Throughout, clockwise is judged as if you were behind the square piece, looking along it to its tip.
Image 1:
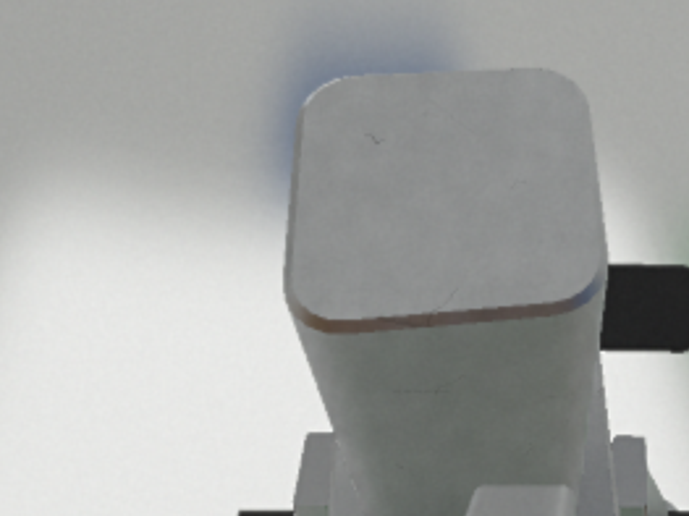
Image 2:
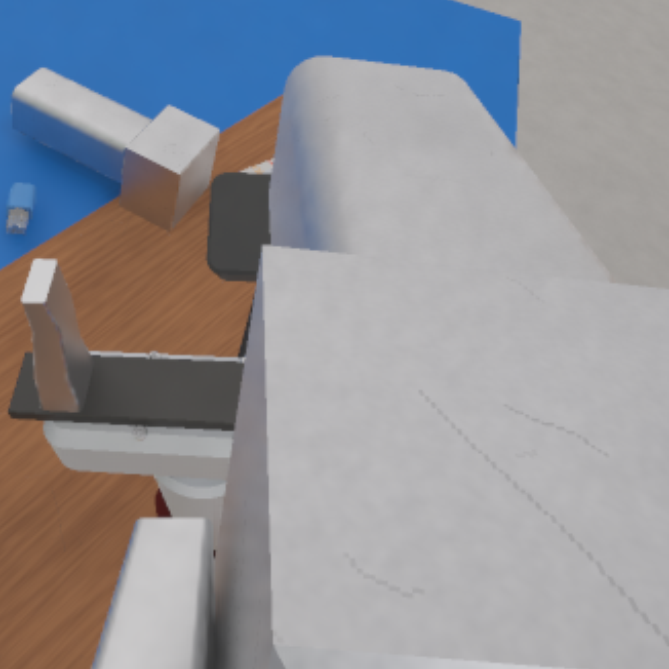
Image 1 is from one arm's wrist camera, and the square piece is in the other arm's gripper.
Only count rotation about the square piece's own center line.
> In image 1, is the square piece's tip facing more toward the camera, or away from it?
toward
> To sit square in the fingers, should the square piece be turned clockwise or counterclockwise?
counterclockwise
